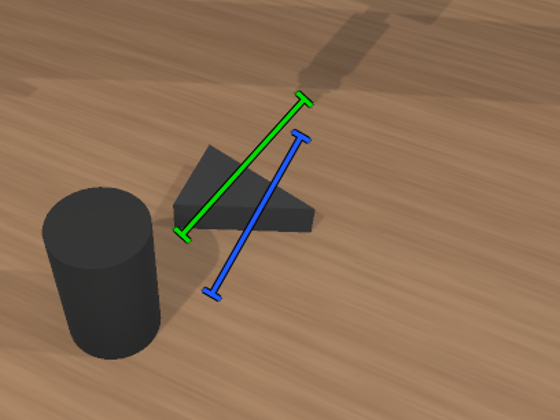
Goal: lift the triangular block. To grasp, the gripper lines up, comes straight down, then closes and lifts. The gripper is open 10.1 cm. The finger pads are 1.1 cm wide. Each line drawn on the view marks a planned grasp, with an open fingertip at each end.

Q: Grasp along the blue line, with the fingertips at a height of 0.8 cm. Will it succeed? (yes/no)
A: yes
